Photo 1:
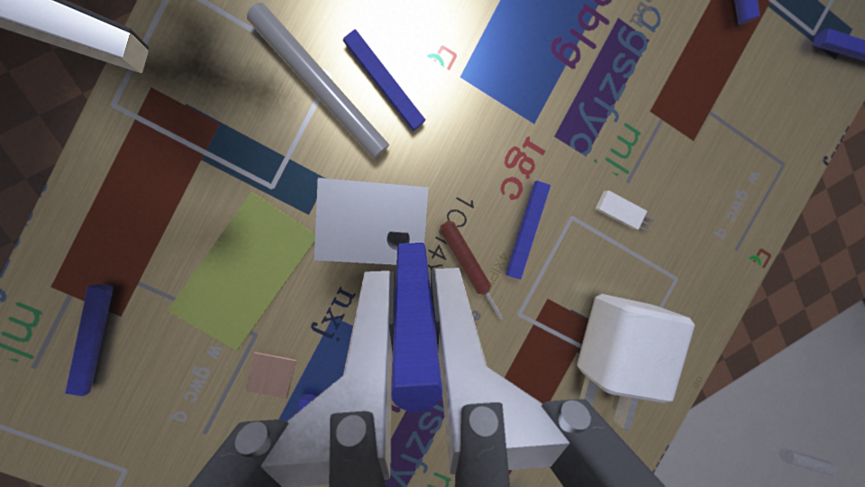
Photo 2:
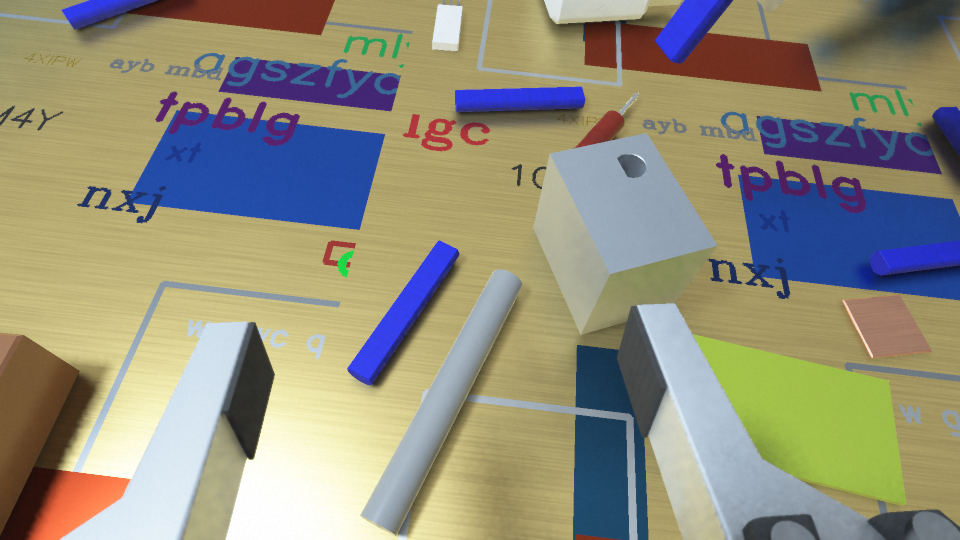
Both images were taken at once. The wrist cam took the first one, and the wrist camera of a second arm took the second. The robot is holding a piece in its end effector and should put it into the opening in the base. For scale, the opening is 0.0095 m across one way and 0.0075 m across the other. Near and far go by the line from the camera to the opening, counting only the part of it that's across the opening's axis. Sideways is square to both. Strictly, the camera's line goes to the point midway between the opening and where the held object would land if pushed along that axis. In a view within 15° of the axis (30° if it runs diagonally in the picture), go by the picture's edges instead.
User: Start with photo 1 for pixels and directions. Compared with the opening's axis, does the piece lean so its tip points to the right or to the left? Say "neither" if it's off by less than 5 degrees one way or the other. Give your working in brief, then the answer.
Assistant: Tip at [411, 249]
50 mm back along its center line: [416, 378]
If it were straight, that would be at [432, 285]
The difference has a component of 14.0 px to the left
At about 5.73 px/mm, that's 14.0 / 5.73 = 2.4 mm
Its tail end leans asin(2.4 / 50) = 3° that way, so its tip points to the right
=> neither
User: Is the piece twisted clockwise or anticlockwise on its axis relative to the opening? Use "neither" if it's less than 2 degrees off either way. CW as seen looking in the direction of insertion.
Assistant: anticlockwise
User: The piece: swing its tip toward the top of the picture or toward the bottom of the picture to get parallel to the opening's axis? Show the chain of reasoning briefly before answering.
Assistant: Tip at [411, 249]
50 mm back along its center line: [416, 378]
If it were straight, that would be at [432, 285]
The difference has a component of 99.3 px toward the bottom of the picture
At about 5.58 px/mm, that's 99.3 / 5.58 = 17.8 mm
Its tail end leans asin(17.8 / 50) = 21° that way, so its tip points toward the top of the picture
=> down
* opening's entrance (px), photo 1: [398, 239]
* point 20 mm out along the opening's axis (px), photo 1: [400, 243]
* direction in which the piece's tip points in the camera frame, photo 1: [-0.07, -0.45, 0.89]
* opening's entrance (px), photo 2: [630, 165]
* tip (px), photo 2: [668, 51]
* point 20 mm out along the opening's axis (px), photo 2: [651, 116]
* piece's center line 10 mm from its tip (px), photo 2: [695, 16]
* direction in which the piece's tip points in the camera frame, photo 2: [-0.39, 0.55, 0.74]
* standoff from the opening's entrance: 38.9 mm
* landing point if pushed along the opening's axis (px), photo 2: [626, 158]
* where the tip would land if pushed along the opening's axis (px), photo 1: [405, 239]
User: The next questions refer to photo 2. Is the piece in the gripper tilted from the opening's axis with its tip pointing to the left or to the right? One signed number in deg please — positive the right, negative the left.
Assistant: -16
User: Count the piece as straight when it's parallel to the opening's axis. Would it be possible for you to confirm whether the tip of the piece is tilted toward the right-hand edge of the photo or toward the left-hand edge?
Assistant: It is tilted toward the left-hand edge.
